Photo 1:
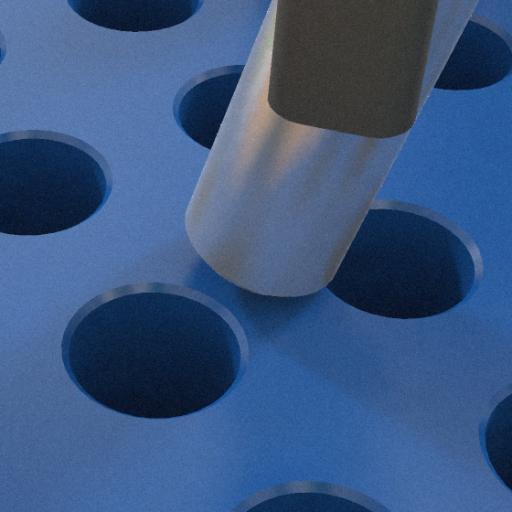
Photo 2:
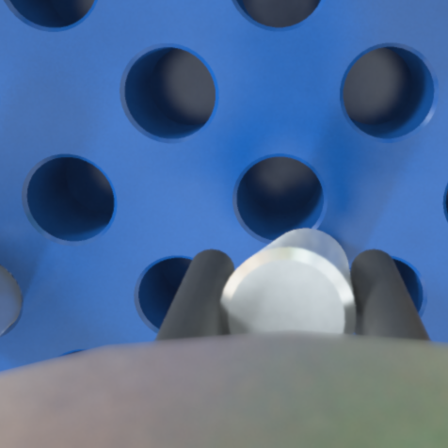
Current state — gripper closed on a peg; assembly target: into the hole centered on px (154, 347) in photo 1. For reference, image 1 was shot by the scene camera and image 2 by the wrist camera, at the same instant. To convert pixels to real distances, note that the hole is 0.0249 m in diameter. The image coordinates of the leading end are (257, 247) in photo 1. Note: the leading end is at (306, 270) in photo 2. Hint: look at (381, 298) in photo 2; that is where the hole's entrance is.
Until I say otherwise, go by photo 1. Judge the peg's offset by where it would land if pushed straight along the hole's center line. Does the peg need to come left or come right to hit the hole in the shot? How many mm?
Left, 14.0 mm
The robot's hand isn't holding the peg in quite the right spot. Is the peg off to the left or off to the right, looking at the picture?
It's off to the right.
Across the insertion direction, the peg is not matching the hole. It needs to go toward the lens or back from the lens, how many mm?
Toward the lens, 20.0 mm.
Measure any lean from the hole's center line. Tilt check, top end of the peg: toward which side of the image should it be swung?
Left
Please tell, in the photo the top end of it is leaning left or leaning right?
right
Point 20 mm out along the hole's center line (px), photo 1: (159, 245)
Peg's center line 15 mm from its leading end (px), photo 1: (291, 174)
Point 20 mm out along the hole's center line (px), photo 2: (392, 329)
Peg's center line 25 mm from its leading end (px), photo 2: (300, 283)
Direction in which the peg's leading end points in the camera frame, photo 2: [0.07, 0.00, 1.00]
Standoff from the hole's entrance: 2.8 mm
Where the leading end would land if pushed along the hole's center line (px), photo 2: (306, 267)
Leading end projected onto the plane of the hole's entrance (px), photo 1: (256, 260)
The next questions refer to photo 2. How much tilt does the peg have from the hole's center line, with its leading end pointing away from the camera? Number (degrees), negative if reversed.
15
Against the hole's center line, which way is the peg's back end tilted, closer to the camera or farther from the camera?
Closer
